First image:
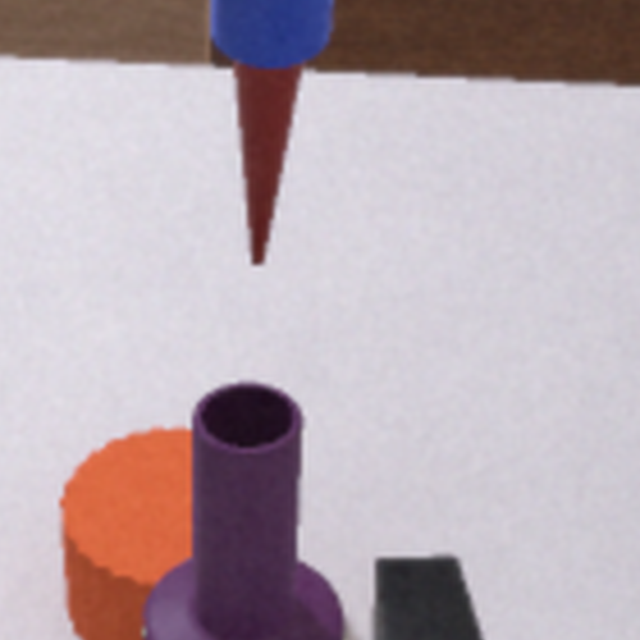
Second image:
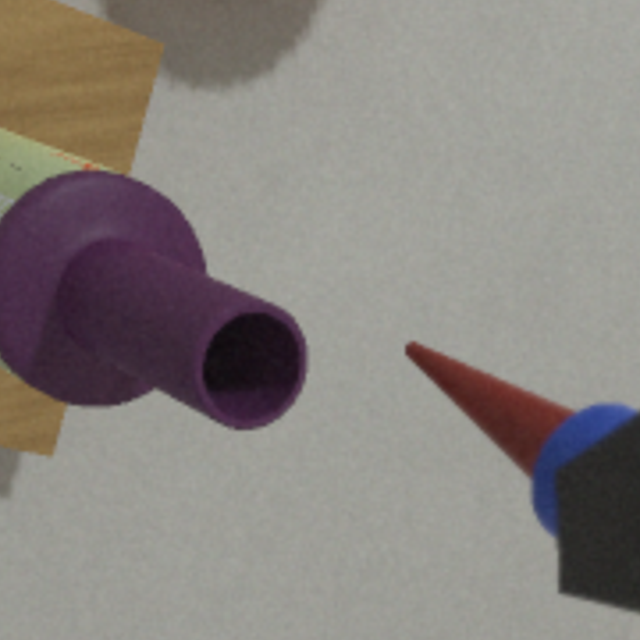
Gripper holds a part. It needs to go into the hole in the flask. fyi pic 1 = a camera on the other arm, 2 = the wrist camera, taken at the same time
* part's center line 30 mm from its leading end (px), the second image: (551, 444)
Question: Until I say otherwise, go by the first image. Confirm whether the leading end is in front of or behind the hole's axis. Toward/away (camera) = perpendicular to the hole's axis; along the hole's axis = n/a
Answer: behind
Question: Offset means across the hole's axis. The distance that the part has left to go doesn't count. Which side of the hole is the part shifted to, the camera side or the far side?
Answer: The far side, 12 mm.
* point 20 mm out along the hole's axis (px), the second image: (341, 410)
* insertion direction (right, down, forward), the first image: [0.02, 0.69, 0.73]
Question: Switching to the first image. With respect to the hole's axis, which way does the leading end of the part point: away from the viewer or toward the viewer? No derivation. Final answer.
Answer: away
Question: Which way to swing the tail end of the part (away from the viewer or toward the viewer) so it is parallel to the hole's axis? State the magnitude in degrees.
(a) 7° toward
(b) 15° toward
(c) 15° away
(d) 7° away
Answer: d
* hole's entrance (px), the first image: (247, 416)
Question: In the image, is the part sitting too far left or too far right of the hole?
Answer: Right
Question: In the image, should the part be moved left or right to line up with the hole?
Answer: Left
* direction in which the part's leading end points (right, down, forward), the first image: [0.01, 0.60, 0.80]
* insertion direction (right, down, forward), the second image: [-0.61, -0.37, 0.69]
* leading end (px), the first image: (257, 260)
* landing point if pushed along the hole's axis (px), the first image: (255, 362)
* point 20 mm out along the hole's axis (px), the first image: (250, 301)
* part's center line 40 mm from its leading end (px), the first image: (270, 15)
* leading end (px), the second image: (412, 349)
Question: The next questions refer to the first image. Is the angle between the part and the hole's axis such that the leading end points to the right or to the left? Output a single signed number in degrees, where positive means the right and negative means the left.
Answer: -1
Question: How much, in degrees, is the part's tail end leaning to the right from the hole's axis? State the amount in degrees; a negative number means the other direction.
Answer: +1
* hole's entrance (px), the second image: (252, 366)
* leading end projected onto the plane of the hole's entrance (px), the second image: (329, 315)
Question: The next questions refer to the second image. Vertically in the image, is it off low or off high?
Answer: High
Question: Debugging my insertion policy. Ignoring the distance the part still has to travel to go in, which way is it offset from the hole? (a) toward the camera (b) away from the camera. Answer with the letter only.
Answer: b
